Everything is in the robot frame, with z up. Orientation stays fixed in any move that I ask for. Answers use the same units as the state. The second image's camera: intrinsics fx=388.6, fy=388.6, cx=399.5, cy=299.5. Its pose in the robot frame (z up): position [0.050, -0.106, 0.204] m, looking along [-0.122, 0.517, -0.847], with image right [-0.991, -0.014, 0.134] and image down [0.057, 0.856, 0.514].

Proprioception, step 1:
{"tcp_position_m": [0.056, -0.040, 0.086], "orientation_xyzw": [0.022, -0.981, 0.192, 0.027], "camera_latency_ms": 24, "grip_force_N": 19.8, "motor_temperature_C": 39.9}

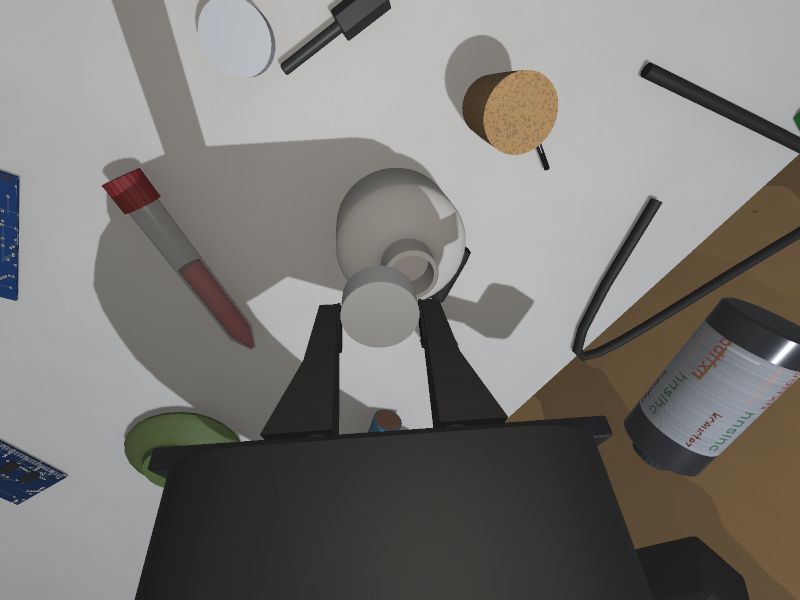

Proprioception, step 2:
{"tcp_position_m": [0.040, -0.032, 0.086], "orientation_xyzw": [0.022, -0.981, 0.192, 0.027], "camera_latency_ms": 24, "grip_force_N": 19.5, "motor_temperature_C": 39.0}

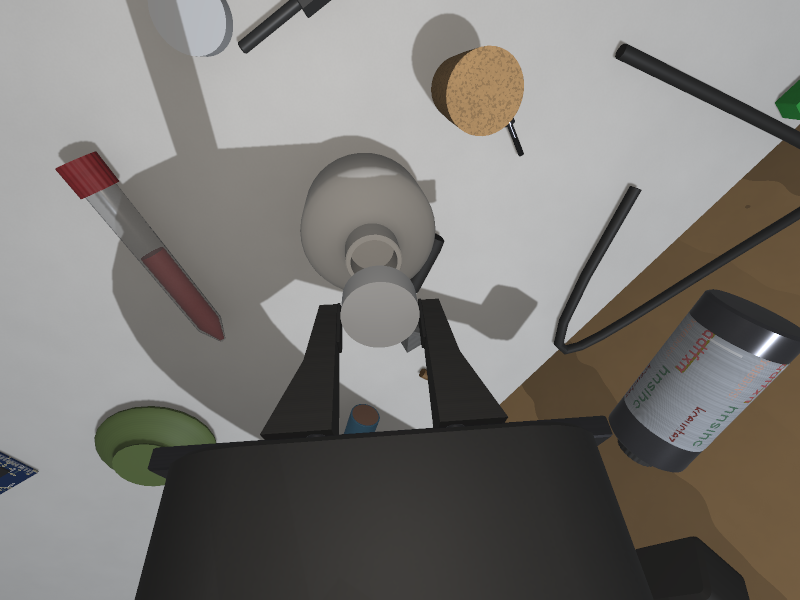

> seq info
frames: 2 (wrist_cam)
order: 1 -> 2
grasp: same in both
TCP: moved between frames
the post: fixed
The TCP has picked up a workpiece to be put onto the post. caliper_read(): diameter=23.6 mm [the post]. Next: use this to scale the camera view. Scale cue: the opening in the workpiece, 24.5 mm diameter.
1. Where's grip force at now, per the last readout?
19.5 N
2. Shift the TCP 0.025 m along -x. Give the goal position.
[0.015, -0.032, 0.086]
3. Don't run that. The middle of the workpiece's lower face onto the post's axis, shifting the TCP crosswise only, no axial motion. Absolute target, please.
[0.040, -0.037, 0.086]
